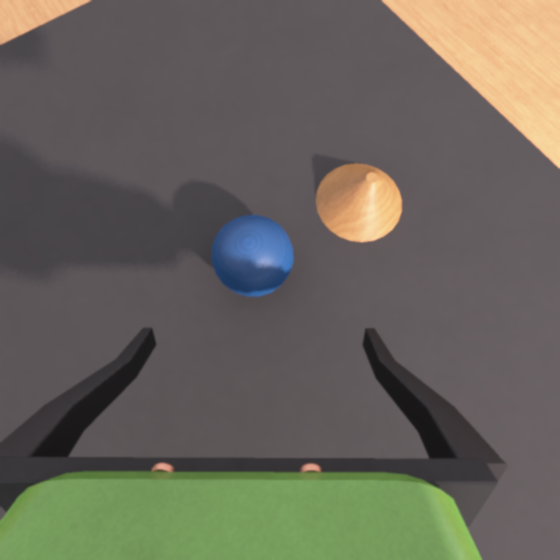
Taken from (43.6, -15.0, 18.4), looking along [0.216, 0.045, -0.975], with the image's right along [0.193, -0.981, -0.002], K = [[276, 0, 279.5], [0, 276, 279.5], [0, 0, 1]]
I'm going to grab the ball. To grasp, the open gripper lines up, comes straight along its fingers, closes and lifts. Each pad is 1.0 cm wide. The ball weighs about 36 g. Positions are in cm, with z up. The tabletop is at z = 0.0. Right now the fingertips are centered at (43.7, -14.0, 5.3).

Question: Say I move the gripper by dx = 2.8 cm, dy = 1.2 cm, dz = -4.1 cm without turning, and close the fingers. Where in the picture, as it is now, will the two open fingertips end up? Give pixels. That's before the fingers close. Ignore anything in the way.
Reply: (178, 289) and (332, 290)

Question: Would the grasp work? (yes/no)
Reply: no

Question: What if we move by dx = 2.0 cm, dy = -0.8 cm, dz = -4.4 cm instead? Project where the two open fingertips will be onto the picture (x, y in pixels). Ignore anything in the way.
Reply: (206, 307) and (359, 308)

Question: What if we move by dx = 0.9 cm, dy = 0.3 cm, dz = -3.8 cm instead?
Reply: (181, 322) and (342, 322)

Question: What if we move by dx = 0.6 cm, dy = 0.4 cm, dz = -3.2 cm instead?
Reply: (176, 325) and (343, 326)
